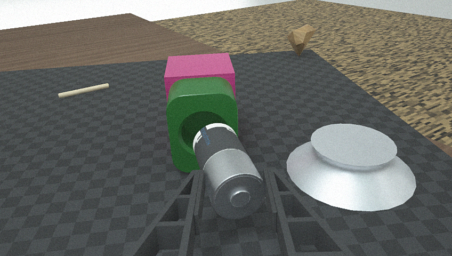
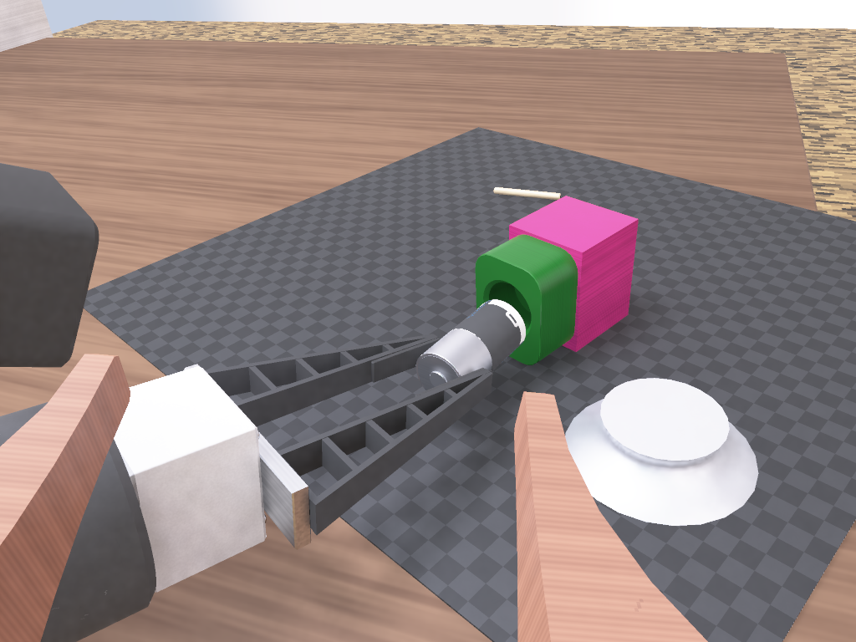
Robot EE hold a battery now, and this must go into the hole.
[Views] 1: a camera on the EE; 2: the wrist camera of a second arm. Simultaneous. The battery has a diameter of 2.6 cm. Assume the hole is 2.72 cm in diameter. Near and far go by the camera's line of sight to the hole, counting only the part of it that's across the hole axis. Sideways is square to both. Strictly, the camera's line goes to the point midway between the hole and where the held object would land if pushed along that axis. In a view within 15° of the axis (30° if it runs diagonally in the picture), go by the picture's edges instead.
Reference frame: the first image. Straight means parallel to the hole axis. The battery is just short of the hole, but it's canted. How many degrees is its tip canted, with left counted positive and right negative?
+10°
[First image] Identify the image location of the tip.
[215, 142]
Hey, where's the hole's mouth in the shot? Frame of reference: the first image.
[203, 134]
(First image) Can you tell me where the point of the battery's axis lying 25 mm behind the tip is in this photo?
[225, 166]
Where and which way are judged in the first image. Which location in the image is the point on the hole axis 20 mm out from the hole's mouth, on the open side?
[205, 152]
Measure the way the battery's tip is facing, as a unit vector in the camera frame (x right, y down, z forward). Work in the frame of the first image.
[-0.25, -0.46, 0.85]
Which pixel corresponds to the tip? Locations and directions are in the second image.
[502, 323]
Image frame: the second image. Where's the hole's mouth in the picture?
[506, 309]
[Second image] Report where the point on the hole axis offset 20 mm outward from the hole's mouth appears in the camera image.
[478, 327]
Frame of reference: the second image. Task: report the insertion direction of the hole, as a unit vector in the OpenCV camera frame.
[0.73, -0.41, 0.55]
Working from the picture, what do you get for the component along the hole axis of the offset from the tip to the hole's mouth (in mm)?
10.1
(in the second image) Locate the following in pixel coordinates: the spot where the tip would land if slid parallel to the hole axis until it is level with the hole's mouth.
[516, 314]
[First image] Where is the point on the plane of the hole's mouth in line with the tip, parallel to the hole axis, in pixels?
[214, 134]
